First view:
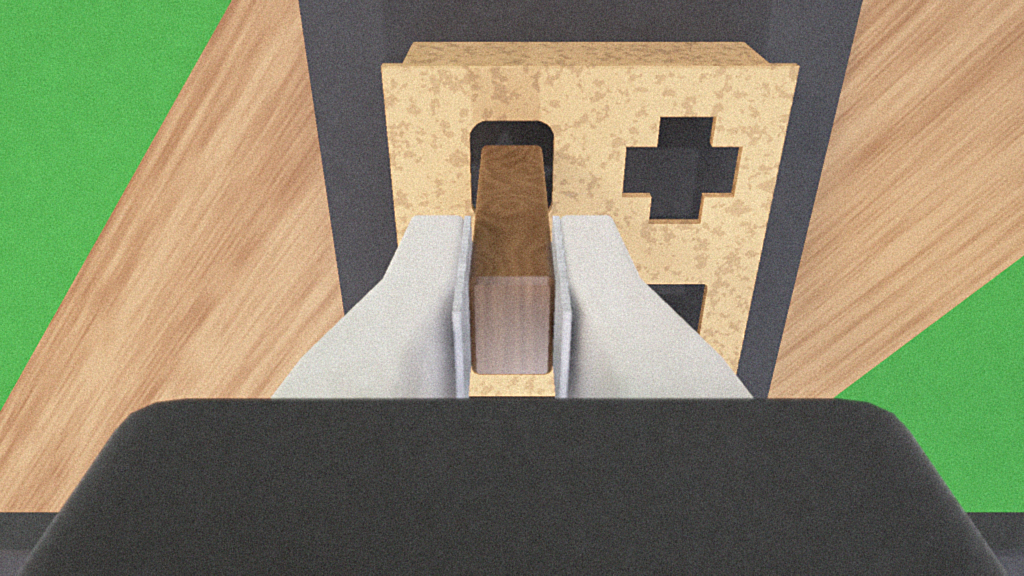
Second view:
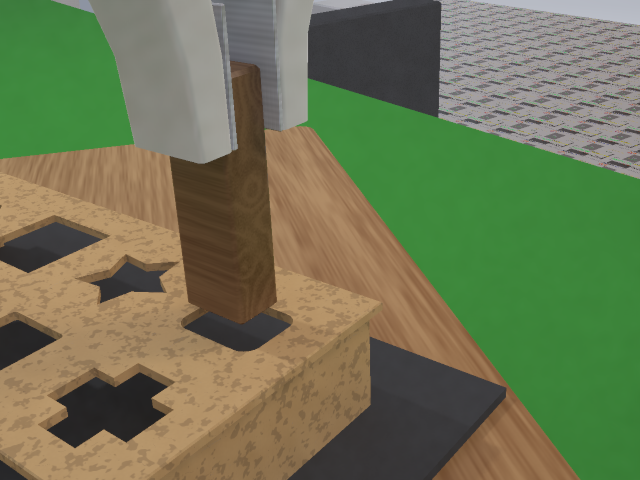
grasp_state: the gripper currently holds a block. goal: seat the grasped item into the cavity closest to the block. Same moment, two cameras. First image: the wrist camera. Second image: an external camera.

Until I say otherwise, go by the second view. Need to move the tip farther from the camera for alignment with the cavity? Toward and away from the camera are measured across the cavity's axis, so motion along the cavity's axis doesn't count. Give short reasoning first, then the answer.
The second view: tip at [232, 304], cavity at [236, 321]
The first view: tip at [511, 183], cavity at [511, 172]
Let g be the gap along the axis, d the offset away from the second view's camera, and s the offset to the right in the second view
s ≈ -0.6 mm
In the second view it looks 4.7 mm out along the axis: 0.86 g + 0.52 d = 4.7
In the first view it looks 0.0 mm across the axis (right is positive): -0.69 d - 0.73 s = 0.0
Solving: g = 5.1 mm, d = 0.6 mm
So: No

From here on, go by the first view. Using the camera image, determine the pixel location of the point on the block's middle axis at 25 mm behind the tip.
[511, 228]

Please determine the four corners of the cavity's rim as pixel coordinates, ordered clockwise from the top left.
[468, 120], [555, 120], [551, 220], [471, 220]

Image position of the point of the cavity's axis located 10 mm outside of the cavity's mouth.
[511, 188]

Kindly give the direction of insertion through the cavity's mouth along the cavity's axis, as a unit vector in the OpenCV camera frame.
[0.00, -0.52, 0.85]

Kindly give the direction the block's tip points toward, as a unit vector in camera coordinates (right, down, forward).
[0.00, -0.52, 0.85]

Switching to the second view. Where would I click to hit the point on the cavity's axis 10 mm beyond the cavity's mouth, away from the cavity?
[233, 289]

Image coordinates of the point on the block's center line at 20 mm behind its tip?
[225, 236]

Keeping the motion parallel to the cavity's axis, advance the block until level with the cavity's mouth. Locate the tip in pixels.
[234, 320]

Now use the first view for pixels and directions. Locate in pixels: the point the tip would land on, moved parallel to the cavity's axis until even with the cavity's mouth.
[511, 175]
